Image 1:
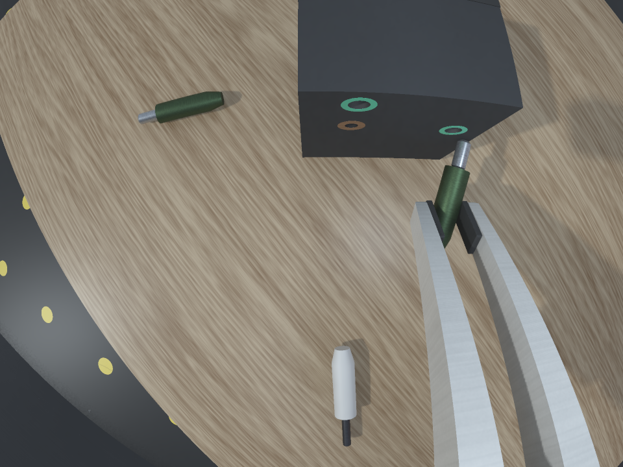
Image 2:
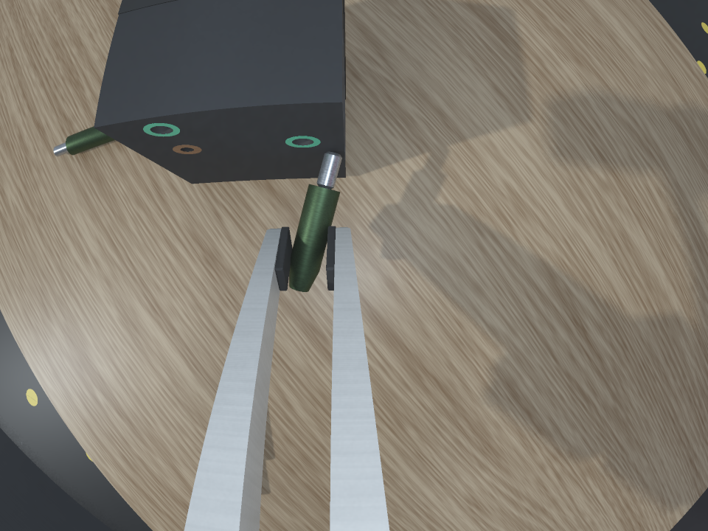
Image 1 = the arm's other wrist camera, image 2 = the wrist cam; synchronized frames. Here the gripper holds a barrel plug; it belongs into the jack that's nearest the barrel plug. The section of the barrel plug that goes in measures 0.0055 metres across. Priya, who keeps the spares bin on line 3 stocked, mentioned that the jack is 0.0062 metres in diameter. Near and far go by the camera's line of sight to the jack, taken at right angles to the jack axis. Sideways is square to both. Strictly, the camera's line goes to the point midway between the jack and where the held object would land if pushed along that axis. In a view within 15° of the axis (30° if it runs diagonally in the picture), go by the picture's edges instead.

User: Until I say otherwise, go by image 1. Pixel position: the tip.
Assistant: (464, 141)
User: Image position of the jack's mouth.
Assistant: (453, 130)
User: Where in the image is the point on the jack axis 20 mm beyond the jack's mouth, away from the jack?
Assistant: (457, 188)
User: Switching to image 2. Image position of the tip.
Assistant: (334, 153)
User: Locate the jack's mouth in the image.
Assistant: (302, 142)
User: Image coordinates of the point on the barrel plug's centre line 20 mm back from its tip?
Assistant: (317, 216)
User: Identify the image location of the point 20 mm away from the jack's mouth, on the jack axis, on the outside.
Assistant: (302, 211)
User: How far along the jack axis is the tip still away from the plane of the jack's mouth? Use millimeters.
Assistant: 0.8 mm
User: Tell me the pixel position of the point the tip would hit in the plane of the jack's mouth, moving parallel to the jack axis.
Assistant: (334, 150)
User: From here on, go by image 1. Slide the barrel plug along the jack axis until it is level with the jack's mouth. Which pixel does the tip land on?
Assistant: (464, 139)
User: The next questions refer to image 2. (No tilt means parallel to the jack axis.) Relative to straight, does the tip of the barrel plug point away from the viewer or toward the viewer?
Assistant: toward
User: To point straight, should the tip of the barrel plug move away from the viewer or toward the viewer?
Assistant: away
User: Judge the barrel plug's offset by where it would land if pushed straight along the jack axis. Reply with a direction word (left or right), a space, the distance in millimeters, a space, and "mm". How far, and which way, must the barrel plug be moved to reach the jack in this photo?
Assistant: left 9.1 mm
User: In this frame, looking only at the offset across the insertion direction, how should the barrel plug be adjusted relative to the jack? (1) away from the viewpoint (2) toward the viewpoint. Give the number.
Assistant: 2
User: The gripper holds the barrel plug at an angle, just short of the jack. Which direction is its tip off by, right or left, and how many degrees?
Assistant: Right, 15 degrees
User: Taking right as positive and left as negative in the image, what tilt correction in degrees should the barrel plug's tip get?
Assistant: -15°
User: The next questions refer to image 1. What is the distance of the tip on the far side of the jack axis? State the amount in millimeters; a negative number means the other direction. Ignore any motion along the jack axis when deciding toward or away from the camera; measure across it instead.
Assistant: 11.5
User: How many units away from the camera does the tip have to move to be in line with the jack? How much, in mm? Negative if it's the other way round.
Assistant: -11.5
